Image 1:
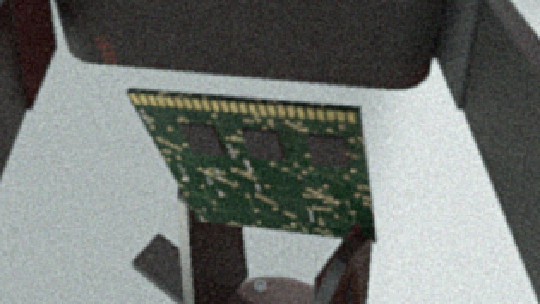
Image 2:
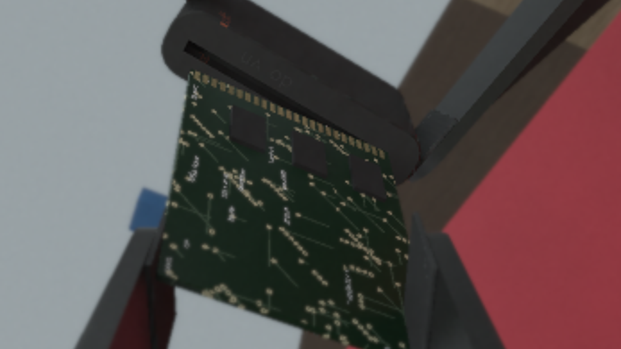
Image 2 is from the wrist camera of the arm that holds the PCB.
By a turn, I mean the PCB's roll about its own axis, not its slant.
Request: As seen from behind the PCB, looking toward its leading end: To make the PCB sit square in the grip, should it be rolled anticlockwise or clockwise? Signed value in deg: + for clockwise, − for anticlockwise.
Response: -26
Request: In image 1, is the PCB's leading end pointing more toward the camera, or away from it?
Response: Toward
